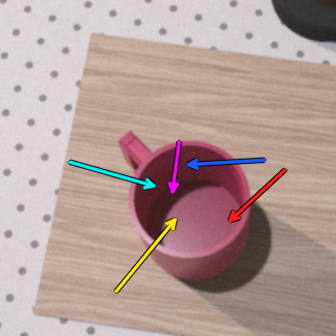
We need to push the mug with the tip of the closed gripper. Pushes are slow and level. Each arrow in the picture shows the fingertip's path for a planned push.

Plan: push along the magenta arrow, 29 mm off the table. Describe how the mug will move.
It slides, and turns counterclockwise by about 25° (seen from above).
